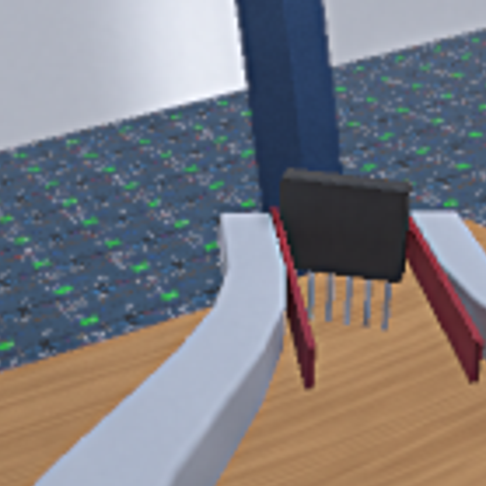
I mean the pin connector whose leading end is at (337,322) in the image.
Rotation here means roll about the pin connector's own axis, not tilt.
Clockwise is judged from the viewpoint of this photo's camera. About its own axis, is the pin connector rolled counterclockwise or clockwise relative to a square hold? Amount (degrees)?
21° clockwise

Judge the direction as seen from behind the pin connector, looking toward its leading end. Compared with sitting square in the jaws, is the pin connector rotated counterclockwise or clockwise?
Clockwise

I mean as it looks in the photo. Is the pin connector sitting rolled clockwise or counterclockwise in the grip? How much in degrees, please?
21° clockwise
